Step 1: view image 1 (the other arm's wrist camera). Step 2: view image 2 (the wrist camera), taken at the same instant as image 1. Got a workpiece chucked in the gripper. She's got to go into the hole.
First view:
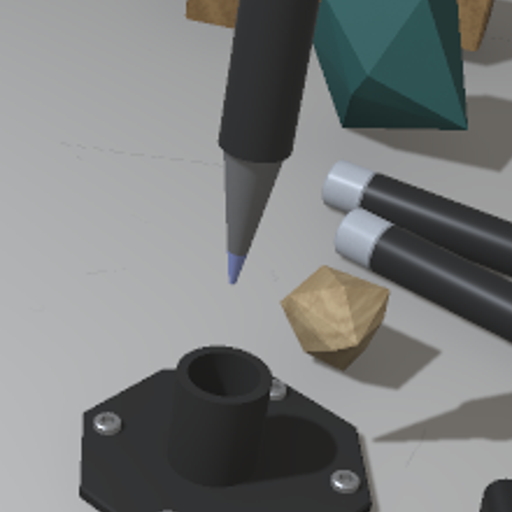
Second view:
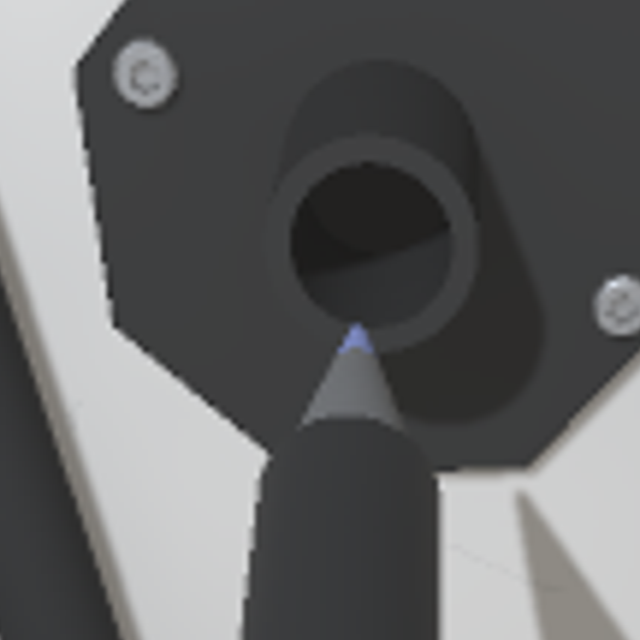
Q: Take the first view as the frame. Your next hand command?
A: Move the workpiece 0.001 m to the right. Then push it straight in.
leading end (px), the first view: (232, 282)
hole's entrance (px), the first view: (224, 374)
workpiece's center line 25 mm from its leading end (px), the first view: (249, 181)
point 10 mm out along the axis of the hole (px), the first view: (229, 339)
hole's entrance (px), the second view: (371, 247)
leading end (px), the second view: (358, 333)
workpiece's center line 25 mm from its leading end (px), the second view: (351, 455)
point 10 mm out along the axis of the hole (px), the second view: (366, 283)
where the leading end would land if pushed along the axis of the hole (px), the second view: (370, 237)
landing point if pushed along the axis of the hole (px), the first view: (219, 373)
